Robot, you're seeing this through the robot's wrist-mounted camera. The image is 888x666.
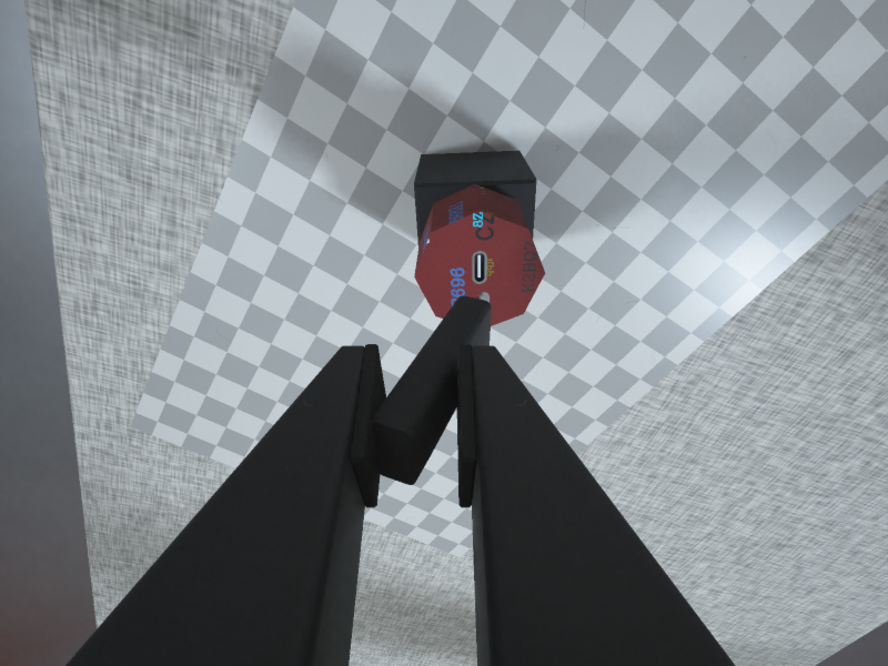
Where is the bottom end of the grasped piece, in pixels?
(484, 306)
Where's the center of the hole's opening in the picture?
(479, 267)
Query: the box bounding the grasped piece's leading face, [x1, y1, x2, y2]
[479, 291, 490, 320]
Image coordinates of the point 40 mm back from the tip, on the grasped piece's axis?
(410, 424)
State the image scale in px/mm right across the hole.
3.7
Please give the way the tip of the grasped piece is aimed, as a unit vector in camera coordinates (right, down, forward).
[0.38, -0.56, 0.74]
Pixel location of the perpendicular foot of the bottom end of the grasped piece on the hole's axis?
(484, 306)
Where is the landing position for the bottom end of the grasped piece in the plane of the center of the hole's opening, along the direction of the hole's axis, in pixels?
(479, 267)
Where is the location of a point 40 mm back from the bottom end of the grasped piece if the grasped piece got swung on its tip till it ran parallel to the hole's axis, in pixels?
(499, 424)
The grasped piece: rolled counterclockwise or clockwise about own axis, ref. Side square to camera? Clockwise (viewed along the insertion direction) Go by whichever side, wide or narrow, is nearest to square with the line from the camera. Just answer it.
counterclockwise
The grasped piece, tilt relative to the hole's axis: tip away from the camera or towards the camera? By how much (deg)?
towards, 1°
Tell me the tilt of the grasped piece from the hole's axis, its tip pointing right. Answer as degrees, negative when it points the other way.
22
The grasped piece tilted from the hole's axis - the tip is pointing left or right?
right
